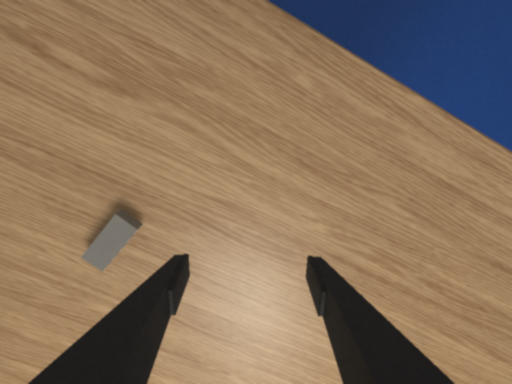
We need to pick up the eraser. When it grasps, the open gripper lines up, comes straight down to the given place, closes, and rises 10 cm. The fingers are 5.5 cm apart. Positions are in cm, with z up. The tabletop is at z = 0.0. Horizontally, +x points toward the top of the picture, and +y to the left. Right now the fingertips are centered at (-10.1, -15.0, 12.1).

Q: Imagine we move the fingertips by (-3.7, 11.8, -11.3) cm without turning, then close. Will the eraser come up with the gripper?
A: Yes

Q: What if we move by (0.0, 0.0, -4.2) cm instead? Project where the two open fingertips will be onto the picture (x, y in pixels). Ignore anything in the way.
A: (204, 227) and (293, 228)

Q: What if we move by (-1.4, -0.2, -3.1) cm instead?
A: (206, 257) and (298, 258)

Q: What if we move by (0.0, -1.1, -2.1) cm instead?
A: (217, 242) and (317, 244)

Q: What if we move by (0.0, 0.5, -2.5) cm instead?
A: (190, 239) and (288, 241)

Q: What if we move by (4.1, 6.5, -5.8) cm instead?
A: (101, 157) and (189, 159)

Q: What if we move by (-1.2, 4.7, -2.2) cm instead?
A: (115, 262) and (214, 263)

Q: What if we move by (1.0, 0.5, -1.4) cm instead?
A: (185, 231) and (293, 233)

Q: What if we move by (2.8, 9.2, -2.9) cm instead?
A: (26, 190) and (129, 192)
